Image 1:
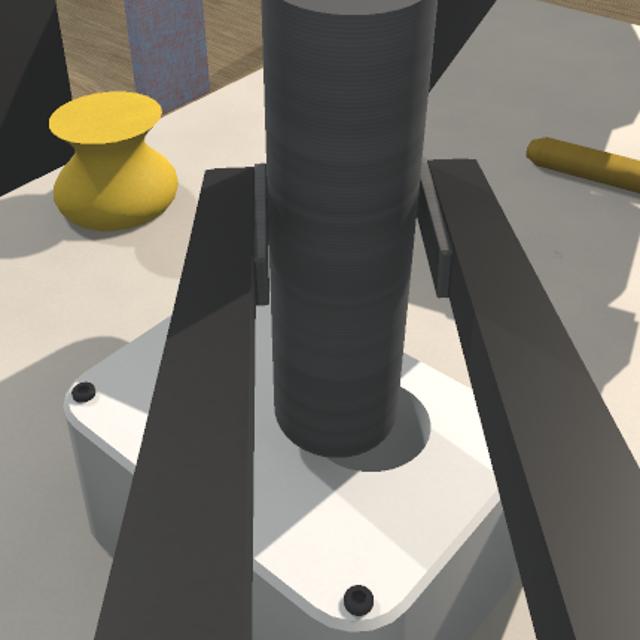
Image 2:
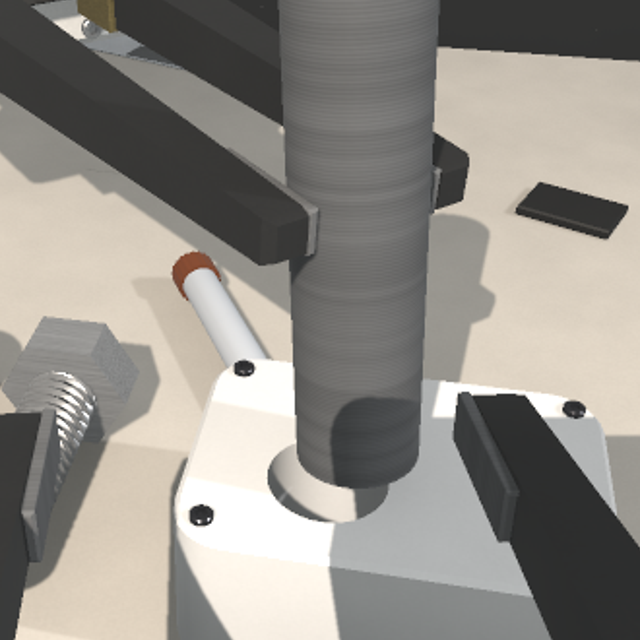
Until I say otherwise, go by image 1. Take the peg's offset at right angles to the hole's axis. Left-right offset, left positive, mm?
6 mm

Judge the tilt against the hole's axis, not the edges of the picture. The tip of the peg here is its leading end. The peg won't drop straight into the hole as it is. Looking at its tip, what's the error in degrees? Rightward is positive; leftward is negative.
-2°

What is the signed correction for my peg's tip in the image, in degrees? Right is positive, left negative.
2°

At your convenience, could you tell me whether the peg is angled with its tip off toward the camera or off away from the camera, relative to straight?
Away
